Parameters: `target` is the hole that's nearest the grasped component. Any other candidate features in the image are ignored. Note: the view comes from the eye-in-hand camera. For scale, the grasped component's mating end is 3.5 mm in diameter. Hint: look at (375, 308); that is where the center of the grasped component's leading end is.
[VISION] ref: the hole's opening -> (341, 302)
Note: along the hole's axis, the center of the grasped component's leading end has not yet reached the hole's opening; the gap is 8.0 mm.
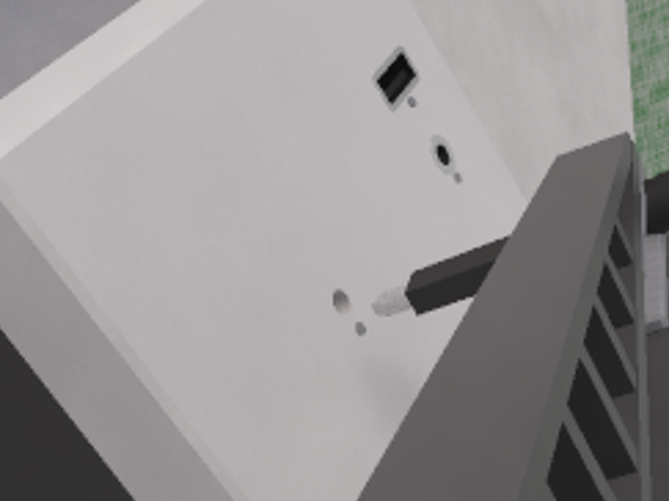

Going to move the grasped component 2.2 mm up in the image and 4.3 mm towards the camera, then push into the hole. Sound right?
Not yet. That move goes the wrong way. Tilt the grasped component's rear end 10.7° towards the camera, pivoting on its tip. Shift the grasped component 2.2 mm up in the image and 4.3 mm away from the camera. Then push it straight in.
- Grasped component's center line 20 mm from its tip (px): (505, 260)
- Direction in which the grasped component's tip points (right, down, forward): [-0.92, 0.33, 0.23]
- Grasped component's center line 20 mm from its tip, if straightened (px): (496, 266)
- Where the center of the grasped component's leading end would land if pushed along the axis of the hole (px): (329, 323)
